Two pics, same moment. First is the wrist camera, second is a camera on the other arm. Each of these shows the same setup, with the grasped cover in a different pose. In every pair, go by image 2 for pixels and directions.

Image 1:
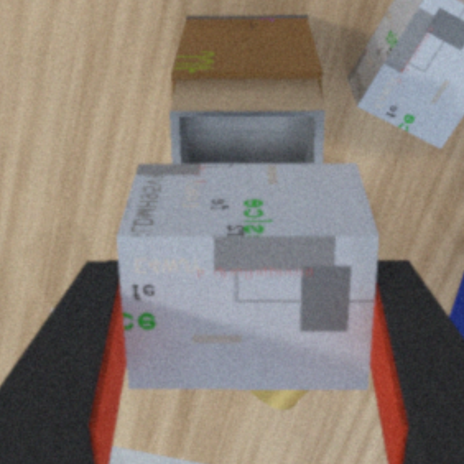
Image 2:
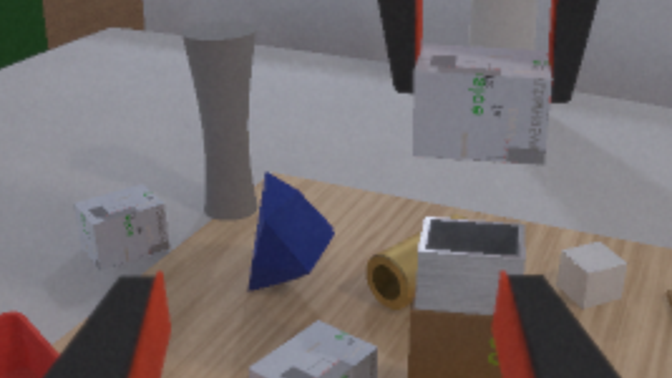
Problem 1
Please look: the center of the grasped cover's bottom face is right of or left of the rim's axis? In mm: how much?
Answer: 0.0 mm

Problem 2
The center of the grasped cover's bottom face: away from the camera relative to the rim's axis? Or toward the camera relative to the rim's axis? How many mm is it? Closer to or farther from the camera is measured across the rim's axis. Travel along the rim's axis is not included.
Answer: 0.0 mm

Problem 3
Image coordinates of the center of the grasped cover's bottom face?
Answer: (479, 142)

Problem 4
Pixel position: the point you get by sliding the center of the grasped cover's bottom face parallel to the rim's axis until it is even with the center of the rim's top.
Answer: (473, 237)

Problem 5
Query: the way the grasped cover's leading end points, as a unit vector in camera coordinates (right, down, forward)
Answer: [0.02, 0.91, 0.41]

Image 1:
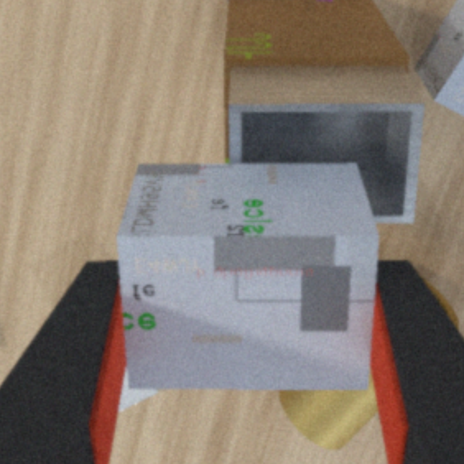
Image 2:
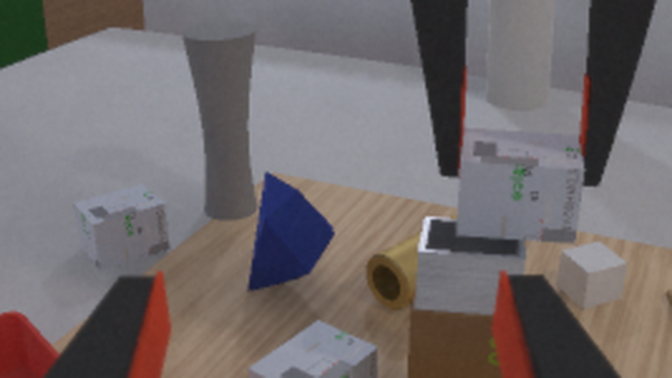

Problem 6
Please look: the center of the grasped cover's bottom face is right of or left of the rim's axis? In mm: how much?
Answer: 14.8 mm right

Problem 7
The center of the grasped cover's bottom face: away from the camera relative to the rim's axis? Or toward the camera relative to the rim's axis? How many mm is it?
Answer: 15.1 mm away

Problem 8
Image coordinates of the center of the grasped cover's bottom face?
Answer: (515, 219)

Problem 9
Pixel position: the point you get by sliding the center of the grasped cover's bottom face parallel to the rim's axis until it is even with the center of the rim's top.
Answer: (515, 220)

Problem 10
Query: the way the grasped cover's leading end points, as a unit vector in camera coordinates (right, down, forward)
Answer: [0.02, 0.91, 0.41]
